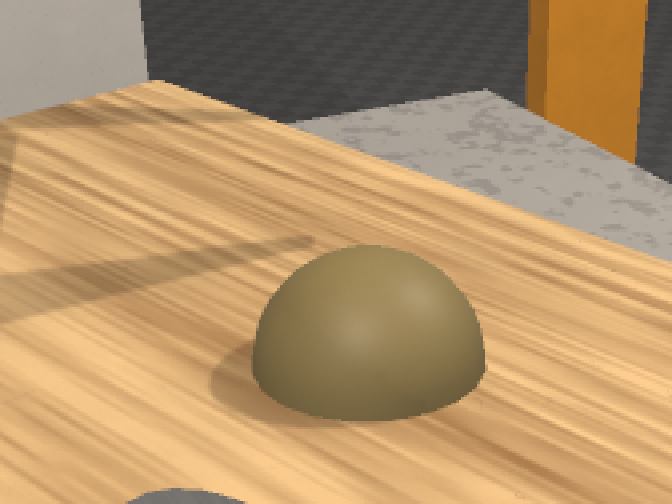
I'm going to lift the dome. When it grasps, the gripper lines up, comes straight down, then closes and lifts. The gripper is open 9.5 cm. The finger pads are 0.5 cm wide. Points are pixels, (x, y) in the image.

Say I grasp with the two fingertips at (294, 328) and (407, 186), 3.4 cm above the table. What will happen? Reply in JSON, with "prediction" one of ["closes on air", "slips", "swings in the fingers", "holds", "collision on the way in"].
{"prediction": "closes on air"}
